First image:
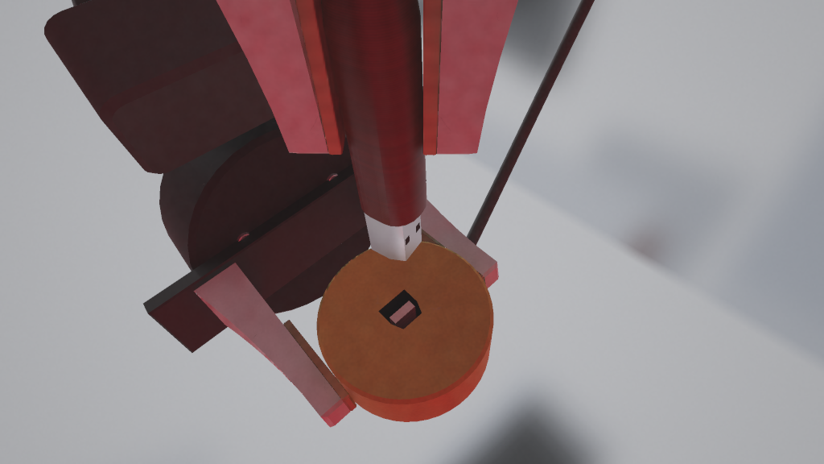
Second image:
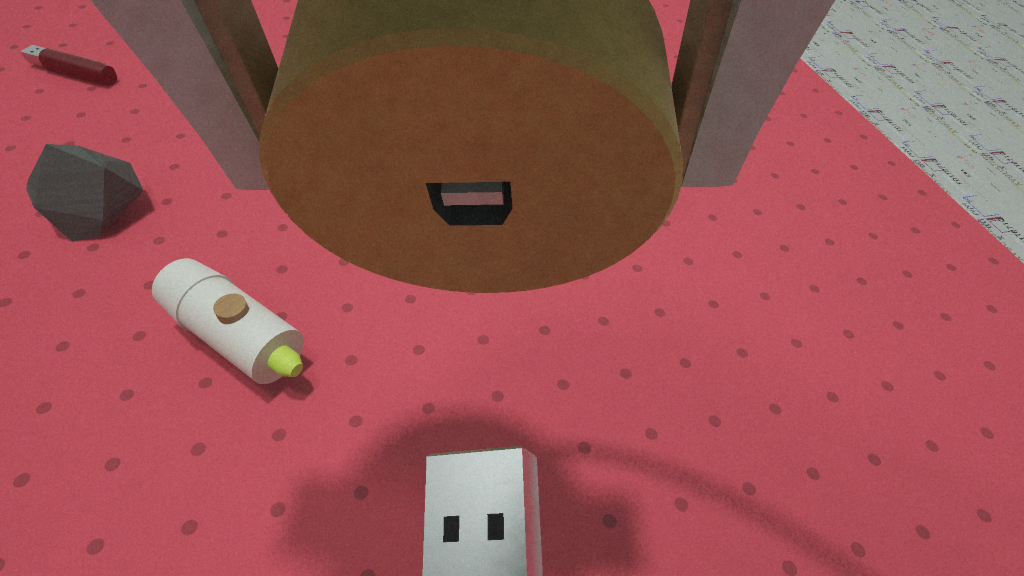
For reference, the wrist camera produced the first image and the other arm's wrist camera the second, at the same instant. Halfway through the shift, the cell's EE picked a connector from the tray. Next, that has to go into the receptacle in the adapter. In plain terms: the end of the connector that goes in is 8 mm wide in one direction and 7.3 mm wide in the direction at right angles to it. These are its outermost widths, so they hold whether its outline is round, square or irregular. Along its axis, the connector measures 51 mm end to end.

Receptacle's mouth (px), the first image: (401, 310)
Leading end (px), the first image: (398, 243)
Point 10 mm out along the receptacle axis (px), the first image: (397, 290)
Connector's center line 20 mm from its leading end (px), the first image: (389, 170)
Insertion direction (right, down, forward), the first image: [0.09, 0.59, 0.80]
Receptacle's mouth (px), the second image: (472, 205)
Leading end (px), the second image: (488, 456)
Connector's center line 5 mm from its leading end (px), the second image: (489, 520)
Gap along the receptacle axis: 25.7 mm
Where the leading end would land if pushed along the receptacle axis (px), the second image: (497, 204)
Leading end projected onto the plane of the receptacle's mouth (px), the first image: (410, 303)

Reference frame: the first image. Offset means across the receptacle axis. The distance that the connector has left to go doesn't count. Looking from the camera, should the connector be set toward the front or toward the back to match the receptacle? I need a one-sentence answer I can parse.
It should be set toward the front.

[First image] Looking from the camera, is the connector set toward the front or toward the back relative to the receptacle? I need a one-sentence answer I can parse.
It is set toward the back.

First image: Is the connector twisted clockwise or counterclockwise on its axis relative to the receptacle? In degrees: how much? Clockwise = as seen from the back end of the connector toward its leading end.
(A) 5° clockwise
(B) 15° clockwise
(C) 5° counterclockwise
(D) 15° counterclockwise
D

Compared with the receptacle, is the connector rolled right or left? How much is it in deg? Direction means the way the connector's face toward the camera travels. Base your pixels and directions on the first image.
15° right

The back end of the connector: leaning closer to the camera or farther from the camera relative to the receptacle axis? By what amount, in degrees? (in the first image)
1° farther

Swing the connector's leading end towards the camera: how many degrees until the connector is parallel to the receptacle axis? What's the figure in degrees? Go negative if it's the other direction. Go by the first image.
-1

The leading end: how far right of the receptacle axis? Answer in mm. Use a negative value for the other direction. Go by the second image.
+2.6
